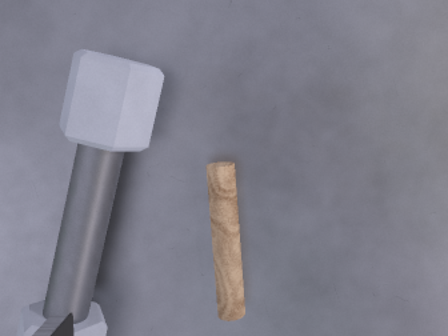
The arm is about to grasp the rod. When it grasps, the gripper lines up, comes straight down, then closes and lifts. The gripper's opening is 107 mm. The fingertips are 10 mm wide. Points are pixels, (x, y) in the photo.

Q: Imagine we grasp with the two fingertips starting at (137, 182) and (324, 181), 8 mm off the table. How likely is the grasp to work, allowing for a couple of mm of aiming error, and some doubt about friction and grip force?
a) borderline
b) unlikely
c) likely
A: c
